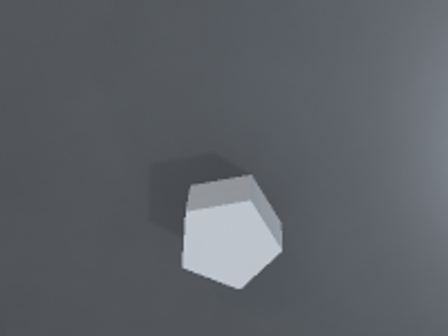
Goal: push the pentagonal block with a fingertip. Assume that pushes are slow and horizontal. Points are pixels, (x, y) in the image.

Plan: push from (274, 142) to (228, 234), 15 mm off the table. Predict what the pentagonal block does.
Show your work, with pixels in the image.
In the image, it goes mostly down.
The center of mass is at (229, 230).
The push's line passes through the center of mass.
Pushing down, through the center of mass, slides it with almost no turn.
Answer: It slides along with almost no turn.
